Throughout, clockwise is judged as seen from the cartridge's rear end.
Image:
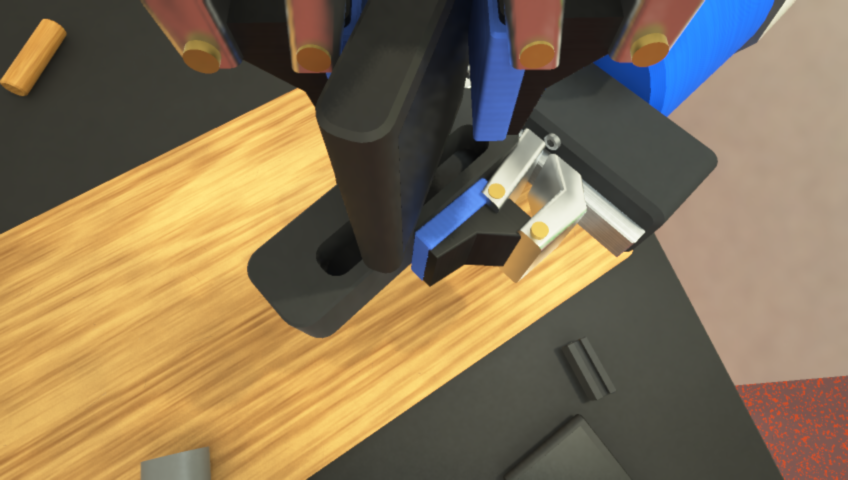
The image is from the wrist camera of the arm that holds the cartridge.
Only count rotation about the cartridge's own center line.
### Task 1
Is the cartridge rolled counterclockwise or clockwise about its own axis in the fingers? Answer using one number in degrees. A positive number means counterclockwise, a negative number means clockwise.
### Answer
-19
